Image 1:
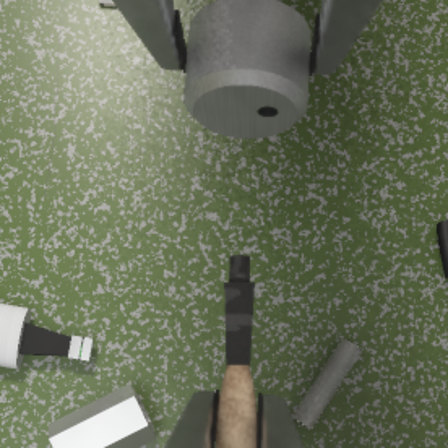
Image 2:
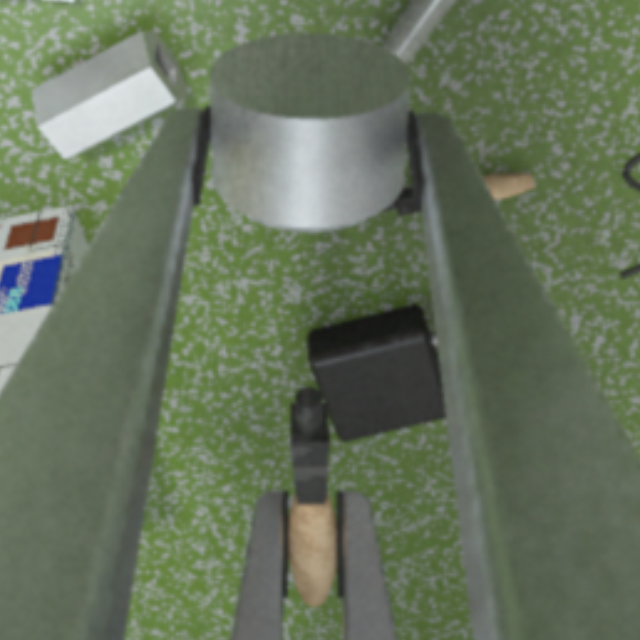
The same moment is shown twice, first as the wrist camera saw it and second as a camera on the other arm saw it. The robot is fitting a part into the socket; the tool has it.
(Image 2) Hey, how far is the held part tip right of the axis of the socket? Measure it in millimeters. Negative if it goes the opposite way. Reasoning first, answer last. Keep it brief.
Tip at (308, 396), socket at (342, 191)
Gap along the axis ≈ 30.1 mm
Pushed straight in, it lands at (312, 207)
Its miss has a component of 28.9 px left
Scale that way ≈ 8.11 px/mm
Offset = 28.9 / 8.11 = 3.6 mm
Answer: -3.6

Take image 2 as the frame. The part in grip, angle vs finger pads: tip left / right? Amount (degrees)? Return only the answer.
left, 2°

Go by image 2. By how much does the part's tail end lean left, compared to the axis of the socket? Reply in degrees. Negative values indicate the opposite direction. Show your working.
Tip at (308, 396)
30 mm back along its center line: (312, 532)
If it were straight, that would be at (305, 555)
The difference has a component of 6.4 px right
At about 6.79 px/mm, that's 6.4 / 6.79 = 0.9 mm
Its tail end leans asin(0.9 / 30) = 2° that way, so its tip points left
Answer: -2

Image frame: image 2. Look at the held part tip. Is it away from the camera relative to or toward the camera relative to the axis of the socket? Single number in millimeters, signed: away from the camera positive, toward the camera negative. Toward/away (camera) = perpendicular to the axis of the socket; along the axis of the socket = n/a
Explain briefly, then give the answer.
Image 2: tip at (308, 396), socket at (342, 191)
Image 1: tip at (239, 256), socket at (267, 111)
Let g be the gap along the axis, d the offset away from image 2's camera, and s the offset to the right in image 2
s ≈ -3.6 mm
In image 2 it looks 27.5 mm out along the axis: 0.85 g - 0.53 d - 0.01 s = 27.5
In image 1 it looks 24.5 mm out along the axis: 0.88 g + 0.48 d - 0.01 s = 24.5
Solving: g = 29.9 mm, d = -3.9 mm
Answer: -3.9

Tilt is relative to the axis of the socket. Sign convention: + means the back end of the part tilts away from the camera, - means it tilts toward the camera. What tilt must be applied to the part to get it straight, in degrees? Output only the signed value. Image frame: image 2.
-7

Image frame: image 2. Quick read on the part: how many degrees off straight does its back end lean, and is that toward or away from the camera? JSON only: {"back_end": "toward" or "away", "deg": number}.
{"back_end": "away", "deg": 7}
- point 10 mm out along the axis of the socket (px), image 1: (265, 161)
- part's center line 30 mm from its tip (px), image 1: (237, 423)
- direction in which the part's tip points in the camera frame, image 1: [0.02, -1.00, 0.01]
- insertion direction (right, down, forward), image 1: [0.06, -0.99, 0.14]
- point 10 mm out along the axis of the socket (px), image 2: (339, 257)
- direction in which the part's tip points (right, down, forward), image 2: [-0.03, -0.85, -0.52]
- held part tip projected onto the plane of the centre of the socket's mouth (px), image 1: (248, 100)

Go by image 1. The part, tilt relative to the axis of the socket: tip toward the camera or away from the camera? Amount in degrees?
toward, 7°

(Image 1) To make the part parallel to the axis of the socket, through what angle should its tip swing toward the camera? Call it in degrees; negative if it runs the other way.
-7
